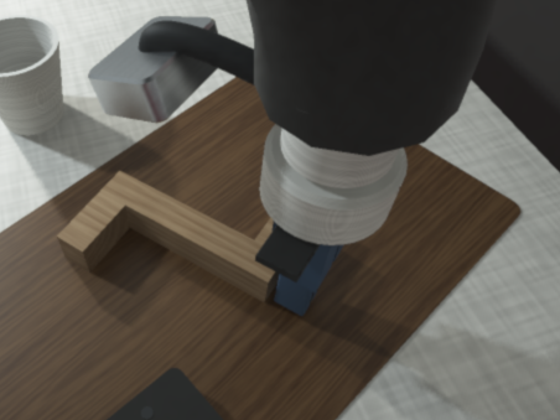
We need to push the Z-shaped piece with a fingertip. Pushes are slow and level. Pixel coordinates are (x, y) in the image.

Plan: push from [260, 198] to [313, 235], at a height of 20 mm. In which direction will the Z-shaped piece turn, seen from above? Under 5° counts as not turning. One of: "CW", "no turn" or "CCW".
CW
